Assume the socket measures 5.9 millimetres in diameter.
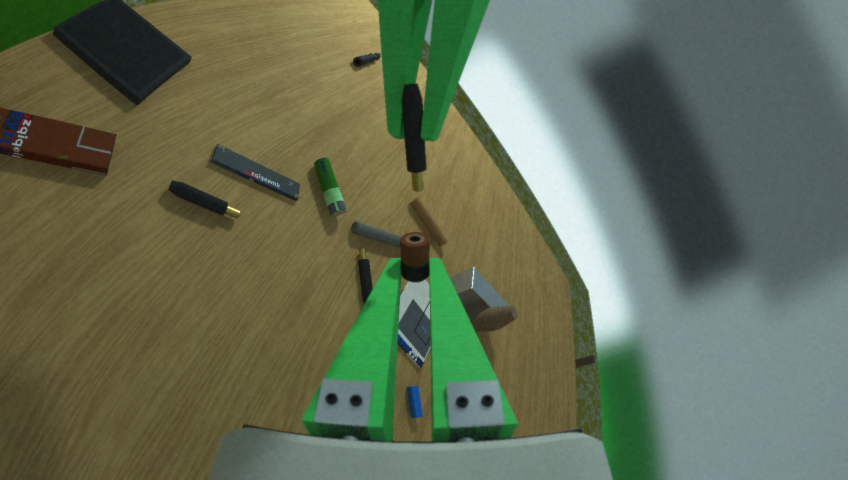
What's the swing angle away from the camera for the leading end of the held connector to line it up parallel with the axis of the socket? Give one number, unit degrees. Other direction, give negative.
-1
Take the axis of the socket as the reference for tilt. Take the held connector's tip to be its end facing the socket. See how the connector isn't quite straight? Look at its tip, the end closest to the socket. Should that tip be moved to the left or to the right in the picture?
Left
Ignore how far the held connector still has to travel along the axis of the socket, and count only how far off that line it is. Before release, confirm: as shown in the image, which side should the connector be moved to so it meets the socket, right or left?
Left
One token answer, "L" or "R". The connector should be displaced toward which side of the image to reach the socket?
L
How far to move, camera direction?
3.1 mm toward the camera.
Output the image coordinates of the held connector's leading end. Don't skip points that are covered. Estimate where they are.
(418, 190)
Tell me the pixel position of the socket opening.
(414, 238)
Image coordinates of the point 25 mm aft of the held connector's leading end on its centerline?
(414, 141)
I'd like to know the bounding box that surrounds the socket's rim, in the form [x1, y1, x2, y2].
[409, 236, 420, 241]
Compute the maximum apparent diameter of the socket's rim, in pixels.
11
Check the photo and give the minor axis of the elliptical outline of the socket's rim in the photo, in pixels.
6
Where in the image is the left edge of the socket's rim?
(409, 239)
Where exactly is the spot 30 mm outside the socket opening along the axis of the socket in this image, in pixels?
(414, 185)
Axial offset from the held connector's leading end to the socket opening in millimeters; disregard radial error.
26.0 mm
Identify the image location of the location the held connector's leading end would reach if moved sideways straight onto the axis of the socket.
(414, 192)
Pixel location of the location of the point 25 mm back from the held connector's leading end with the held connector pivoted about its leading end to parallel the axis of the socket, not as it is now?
(417, 140)
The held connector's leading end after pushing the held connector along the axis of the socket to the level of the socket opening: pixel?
(418, 235)
